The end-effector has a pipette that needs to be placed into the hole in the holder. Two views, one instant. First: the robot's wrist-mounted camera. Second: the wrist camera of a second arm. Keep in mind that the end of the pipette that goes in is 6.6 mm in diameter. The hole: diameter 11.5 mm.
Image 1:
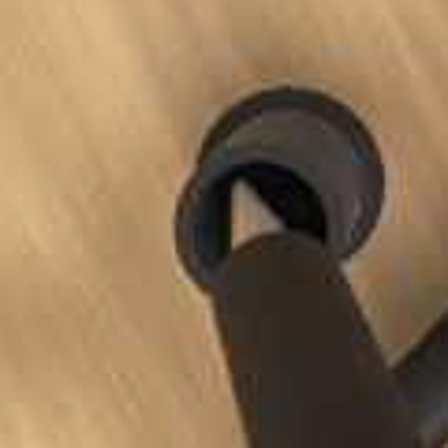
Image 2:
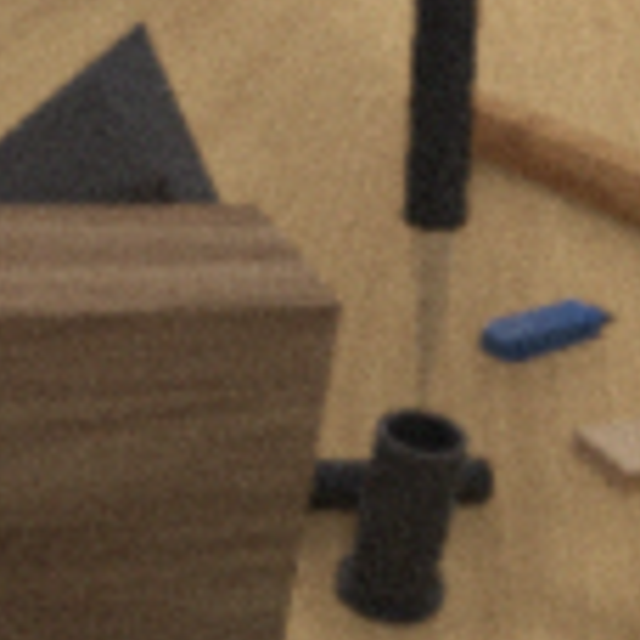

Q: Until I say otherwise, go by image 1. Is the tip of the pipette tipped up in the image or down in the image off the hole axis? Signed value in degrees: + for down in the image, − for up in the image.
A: -7
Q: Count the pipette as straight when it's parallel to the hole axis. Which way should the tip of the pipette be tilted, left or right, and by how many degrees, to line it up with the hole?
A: Right, 11 degrees
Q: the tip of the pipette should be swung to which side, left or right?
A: right
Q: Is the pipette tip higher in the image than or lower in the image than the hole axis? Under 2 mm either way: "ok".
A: higher
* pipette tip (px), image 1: [240, 189]
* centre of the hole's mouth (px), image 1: [260, 230]
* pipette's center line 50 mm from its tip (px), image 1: [322, 415]
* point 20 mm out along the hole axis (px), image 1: [233, 272]
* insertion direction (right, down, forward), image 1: [0.03, -0.26, 0.96]
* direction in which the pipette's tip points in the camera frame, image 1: [-0.17, -0.38, 0.91]
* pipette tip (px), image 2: [423, 411]
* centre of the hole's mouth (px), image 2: [423, 432]
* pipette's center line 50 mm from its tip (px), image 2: [443, 63]
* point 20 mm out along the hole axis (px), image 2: [448, 313]
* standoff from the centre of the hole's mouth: 6 mm
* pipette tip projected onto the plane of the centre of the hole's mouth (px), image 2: [416, 445]
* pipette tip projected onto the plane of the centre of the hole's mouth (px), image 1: [248, 180]
